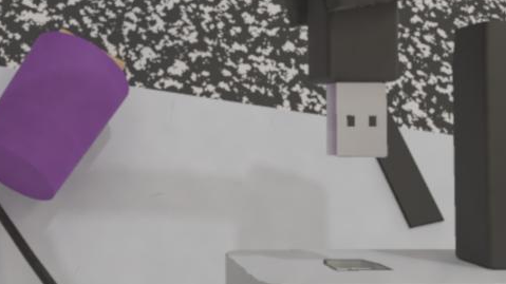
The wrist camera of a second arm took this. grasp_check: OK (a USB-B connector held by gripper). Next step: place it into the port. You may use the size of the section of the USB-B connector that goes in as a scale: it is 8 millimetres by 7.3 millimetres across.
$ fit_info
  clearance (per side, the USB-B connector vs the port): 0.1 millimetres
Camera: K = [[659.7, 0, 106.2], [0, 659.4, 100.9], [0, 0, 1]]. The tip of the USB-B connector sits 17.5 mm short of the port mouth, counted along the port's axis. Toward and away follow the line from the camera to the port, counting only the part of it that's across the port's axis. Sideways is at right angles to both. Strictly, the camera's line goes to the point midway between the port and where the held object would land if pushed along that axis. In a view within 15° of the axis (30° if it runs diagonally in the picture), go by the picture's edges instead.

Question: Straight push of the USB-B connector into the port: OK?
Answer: Yes. It's lined up and straight, so slide it straight in.

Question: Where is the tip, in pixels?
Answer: (352, 156)

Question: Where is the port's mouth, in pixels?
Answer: (353, 264)

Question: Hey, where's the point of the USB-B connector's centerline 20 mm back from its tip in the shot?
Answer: (351, 34)

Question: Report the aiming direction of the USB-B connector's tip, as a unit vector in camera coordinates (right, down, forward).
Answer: [-0.01, 1.00, -0.04]

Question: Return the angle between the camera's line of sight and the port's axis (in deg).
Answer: 79 degrees

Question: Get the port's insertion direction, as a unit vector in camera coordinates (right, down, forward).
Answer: [-0.01, 1.00, -0.04]

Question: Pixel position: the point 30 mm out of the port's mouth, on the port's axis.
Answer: (351, 80)

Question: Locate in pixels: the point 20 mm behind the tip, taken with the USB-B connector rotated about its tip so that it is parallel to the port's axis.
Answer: (351, 34)

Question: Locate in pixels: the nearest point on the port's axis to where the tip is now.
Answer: (352, 156)

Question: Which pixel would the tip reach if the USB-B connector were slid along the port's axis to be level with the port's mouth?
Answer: (353, 264)
